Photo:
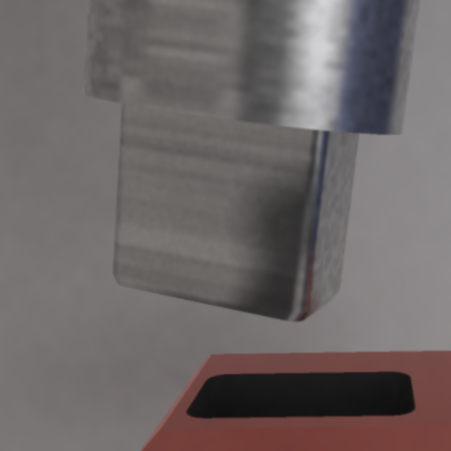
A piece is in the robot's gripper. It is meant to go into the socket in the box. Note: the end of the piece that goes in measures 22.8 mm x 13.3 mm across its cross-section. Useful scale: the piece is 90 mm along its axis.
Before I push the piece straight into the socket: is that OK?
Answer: Not yet. Tilt the piece's rear end 8° to the left and 4° away from the viewer, pivoting on its leading end. Roll it 15° anticlockwise, as seen from its rear end. Shift the piece 8 mm to the right and 2 mm toward the viewer. Then push it straight in.
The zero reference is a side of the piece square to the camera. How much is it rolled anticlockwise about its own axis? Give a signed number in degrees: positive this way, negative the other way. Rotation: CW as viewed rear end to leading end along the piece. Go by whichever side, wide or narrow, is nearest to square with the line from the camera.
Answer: -24
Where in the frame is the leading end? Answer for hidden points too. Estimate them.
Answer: (228, 290)
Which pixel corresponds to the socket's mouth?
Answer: (304, 393)
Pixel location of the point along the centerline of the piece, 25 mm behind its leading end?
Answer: (249, 61)
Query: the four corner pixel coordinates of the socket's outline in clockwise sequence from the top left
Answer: (209, 374), (409, 371), (416, 415), (181, 418)
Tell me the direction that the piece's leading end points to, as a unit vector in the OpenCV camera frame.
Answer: [-0.12, 0.97, 0.23]
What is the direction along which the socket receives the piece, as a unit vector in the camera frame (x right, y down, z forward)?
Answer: [0.02, 0.98, 0.18]
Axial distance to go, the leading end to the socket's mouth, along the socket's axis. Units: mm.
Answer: 12 mm
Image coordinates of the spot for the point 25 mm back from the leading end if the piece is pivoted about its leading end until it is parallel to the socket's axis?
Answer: (216, 60)
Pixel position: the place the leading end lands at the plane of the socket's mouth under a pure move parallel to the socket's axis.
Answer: (233, 392)
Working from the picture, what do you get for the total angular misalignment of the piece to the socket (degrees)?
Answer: 9°
